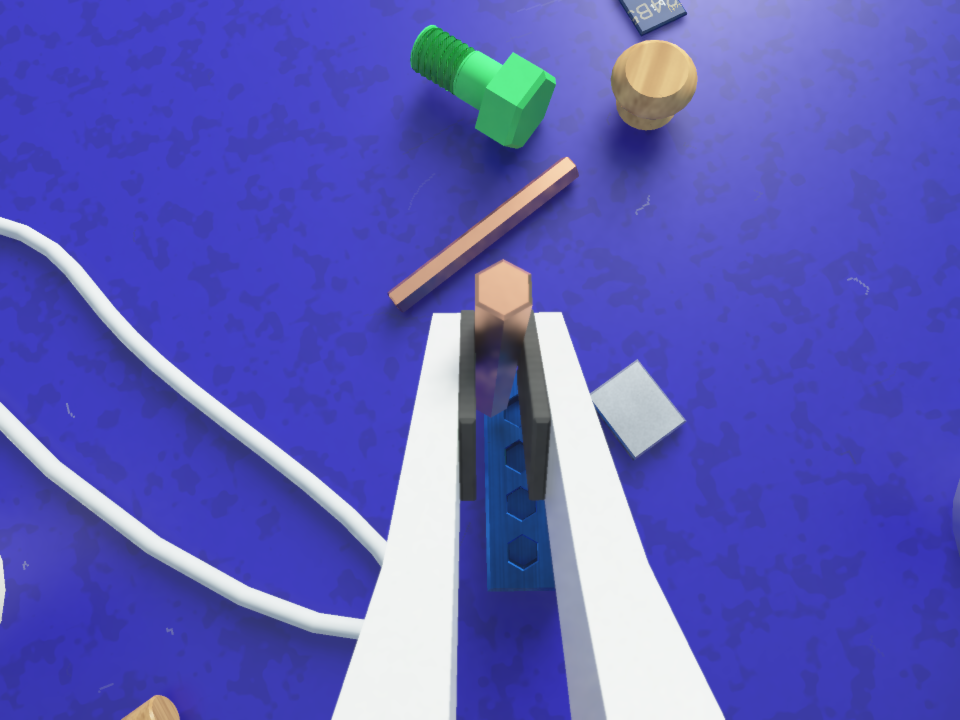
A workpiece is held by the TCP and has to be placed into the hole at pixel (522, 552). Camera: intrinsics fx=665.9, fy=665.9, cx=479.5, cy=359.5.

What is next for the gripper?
Swing the workpiece's back end 4.0 deg left and 3.2 deg down in the image, pivoting on its tip. Move the workpiece 7 mm right and 37 mm down in the image. Then guide it straight in.
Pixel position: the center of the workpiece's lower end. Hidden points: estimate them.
(490, 400)
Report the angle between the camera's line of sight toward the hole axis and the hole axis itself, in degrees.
4.3 deg
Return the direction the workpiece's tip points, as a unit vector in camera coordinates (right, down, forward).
[-0.01, 0.26, 0.97]
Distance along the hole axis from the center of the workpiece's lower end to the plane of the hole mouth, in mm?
Hard to tell from nearly end-on: probably 29 to 49 mm. A look from the side would settle it.
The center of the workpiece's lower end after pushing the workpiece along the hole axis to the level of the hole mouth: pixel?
(495, 416)
